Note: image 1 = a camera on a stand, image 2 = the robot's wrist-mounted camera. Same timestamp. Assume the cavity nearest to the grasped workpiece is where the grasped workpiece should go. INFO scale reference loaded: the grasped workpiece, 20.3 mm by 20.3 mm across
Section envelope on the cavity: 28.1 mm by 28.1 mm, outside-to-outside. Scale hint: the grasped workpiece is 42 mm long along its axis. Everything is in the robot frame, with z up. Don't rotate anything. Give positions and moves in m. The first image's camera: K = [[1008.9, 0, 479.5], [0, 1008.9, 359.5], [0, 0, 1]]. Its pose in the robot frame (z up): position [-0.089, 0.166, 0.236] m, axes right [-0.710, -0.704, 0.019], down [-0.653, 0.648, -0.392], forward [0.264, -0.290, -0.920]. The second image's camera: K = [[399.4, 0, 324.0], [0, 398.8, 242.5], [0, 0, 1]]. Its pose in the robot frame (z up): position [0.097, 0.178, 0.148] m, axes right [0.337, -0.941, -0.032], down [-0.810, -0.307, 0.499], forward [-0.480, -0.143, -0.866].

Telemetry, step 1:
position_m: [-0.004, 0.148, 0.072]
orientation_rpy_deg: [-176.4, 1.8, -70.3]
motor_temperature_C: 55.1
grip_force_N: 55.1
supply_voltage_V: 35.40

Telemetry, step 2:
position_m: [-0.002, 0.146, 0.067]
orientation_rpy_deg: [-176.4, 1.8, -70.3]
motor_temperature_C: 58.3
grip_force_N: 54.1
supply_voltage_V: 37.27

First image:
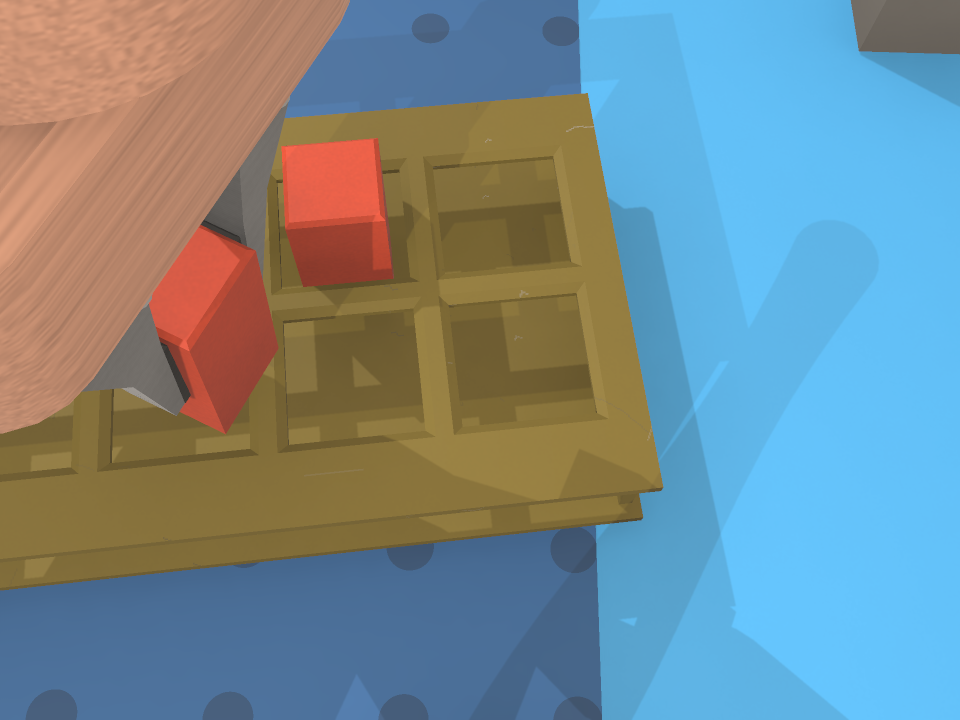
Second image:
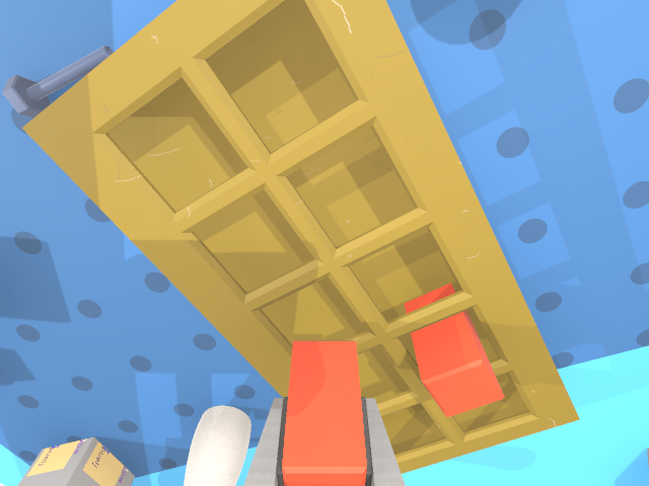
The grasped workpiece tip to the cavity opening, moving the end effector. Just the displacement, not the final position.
[0.006, 0.006, -0.010]
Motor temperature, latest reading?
58.3 C
